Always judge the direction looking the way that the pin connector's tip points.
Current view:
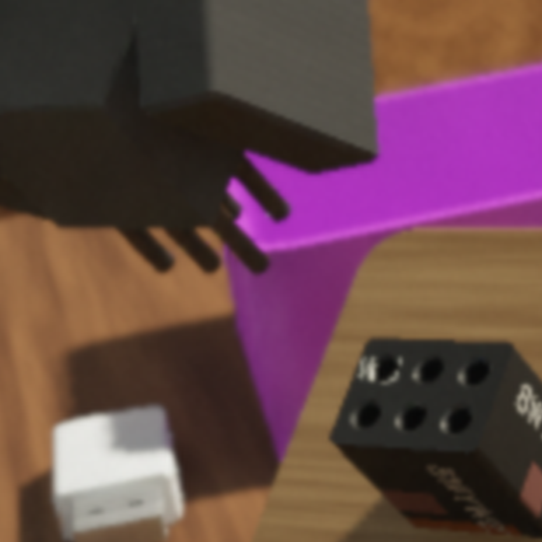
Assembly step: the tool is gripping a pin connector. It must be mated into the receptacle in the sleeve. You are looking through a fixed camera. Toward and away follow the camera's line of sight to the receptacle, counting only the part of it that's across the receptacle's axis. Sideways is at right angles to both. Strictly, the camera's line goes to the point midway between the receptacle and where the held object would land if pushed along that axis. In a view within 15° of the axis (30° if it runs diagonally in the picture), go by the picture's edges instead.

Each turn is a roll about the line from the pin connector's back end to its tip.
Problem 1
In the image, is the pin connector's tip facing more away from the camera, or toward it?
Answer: Away

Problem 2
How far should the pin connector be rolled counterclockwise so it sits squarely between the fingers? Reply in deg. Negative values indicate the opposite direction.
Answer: 12

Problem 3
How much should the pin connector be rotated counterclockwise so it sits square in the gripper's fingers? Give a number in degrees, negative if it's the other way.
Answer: 12
